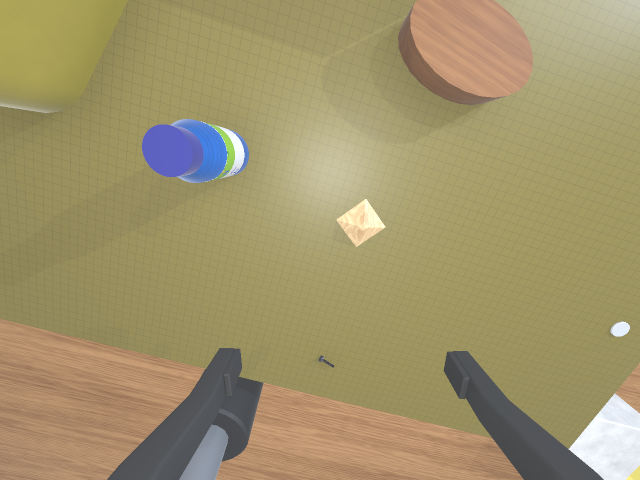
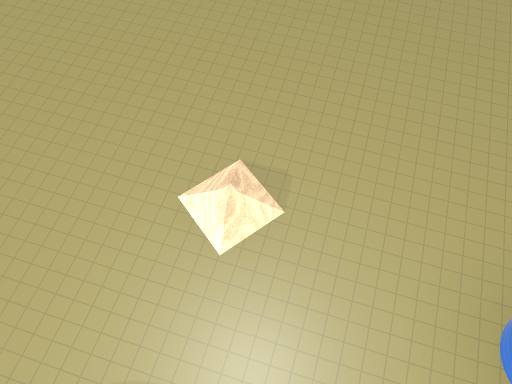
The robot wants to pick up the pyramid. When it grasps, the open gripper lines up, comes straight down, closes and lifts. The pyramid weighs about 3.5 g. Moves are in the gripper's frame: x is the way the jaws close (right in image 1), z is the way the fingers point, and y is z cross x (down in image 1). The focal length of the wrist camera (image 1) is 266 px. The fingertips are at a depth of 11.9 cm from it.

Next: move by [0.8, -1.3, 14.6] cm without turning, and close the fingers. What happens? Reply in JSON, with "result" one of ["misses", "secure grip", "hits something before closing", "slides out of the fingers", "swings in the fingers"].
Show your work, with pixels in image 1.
Open fingertips: [292, 236] and [388, 237]
Their height above the table: 0.8 cm
Way in: clear.
The fingers overlap it by 0.4 cm from their tips.
They meet a corner or a slope.
That's too steep for friction to hold.
Answer: {"result": "slides out of the fingers"}

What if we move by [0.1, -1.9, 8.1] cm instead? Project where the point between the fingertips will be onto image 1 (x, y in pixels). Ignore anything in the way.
[337, 255]

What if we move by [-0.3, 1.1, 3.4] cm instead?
[332, 331]
